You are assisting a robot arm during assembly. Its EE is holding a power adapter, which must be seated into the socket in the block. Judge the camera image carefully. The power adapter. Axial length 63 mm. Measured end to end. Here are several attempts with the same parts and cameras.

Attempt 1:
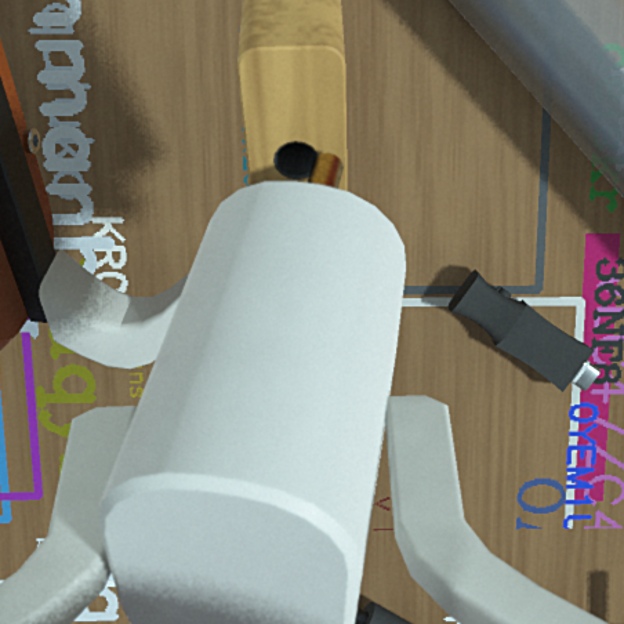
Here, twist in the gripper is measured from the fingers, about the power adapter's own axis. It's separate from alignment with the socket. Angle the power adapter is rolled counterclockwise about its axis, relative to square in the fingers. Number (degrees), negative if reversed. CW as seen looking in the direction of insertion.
-3
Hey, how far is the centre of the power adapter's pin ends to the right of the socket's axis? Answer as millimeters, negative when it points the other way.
+4.0
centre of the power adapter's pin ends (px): [326, 216]

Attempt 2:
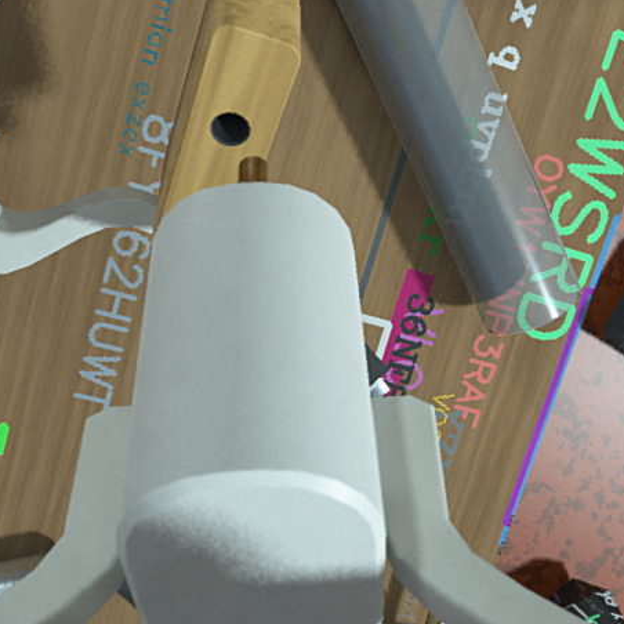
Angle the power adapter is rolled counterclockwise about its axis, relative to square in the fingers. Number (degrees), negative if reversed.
0
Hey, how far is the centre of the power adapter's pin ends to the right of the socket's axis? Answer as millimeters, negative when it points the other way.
+7.3
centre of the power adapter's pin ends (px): [258, 220]

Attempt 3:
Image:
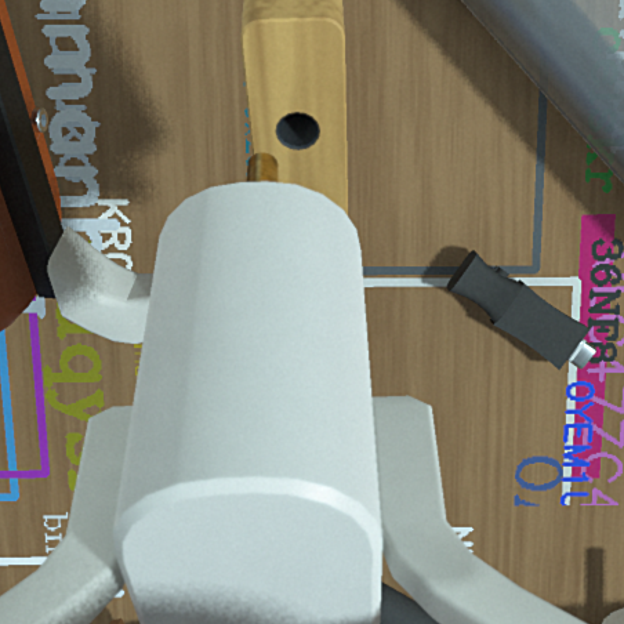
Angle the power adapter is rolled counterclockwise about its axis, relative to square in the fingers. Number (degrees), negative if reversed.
0
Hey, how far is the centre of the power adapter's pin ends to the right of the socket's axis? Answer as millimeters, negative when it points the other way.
-5.0
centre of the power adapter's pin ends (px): [267, 216]

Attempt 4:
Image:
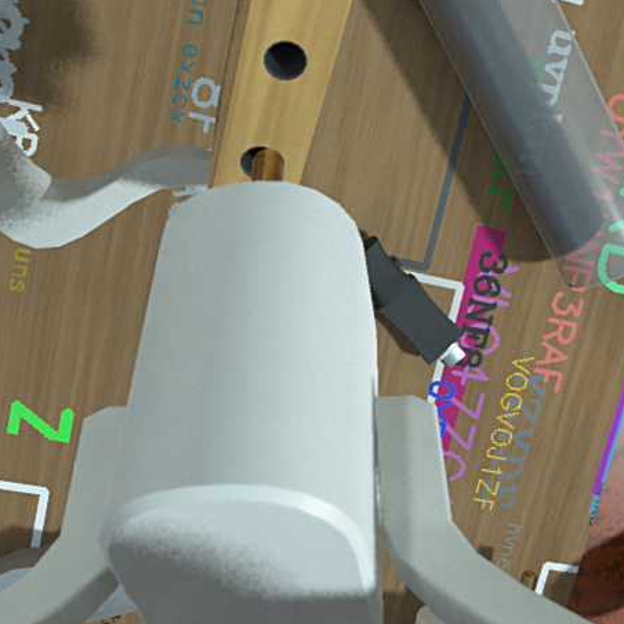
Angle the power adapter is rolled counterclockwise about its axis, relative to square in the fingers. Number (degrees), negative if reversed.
+7
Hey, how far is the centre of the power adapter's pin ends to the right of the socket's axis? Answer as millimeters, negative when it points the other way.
+1.7
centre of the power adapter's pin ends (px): [281, 212]

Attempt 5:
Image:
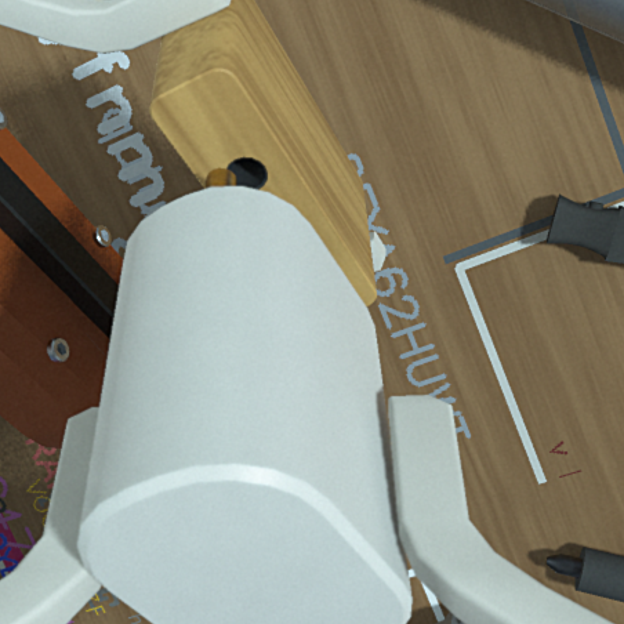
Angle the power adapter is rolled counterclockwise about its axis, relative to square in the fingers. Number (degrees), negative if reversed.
+26
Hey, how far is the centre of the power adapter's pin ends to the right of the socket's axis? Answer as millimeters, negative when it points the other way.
-3.4
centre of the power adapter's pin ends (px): [255, 225]

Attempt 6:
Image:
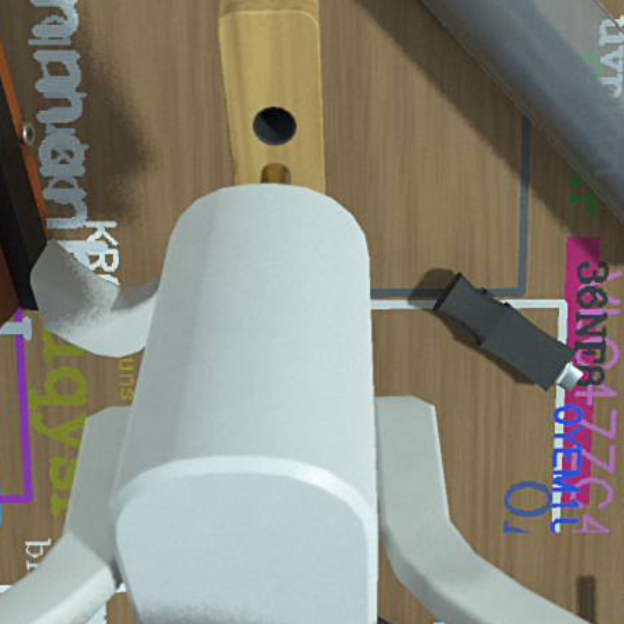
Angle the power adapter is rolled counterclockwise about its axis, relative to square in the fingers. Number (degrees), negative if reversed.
0
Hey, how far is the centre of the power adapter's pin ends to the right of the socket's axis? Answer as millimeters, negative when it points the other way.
+0.5
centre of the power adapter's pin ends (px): [280, 227]

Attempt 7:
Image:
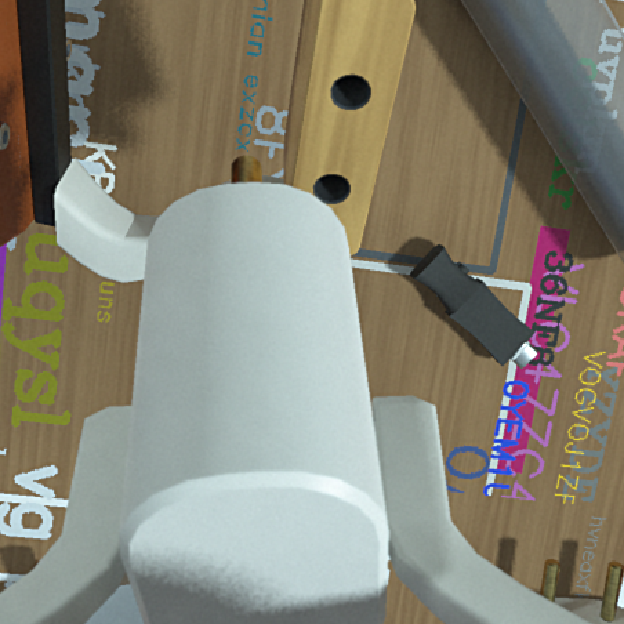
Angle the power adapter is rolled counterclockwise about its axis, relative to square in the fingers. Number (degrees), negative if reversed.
0
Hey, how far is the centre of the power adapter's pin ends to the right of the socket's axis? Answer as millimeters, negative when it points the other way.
-14.0
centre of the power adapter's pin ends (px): [251, 219]

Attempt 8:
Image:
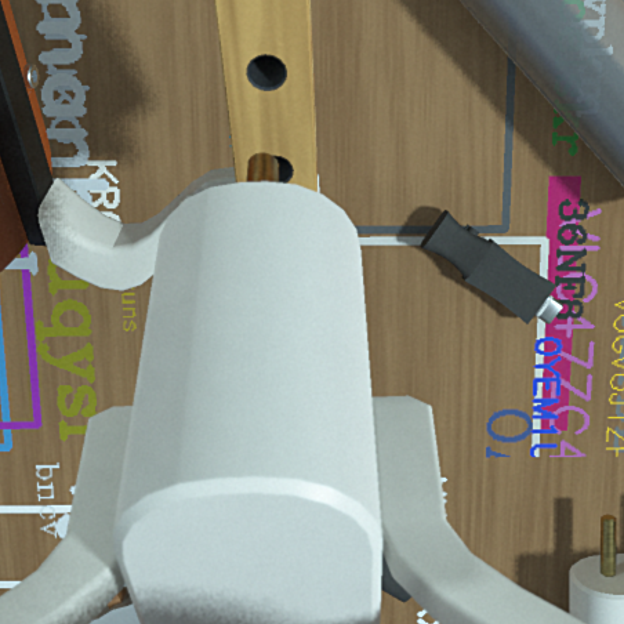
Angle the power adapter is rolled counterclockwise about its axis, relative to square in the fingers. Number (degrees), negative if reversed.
0
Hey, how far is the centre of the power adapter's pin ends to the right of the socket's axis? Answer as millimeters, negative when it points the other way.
0.0
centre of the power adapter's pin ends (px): [267, 216]
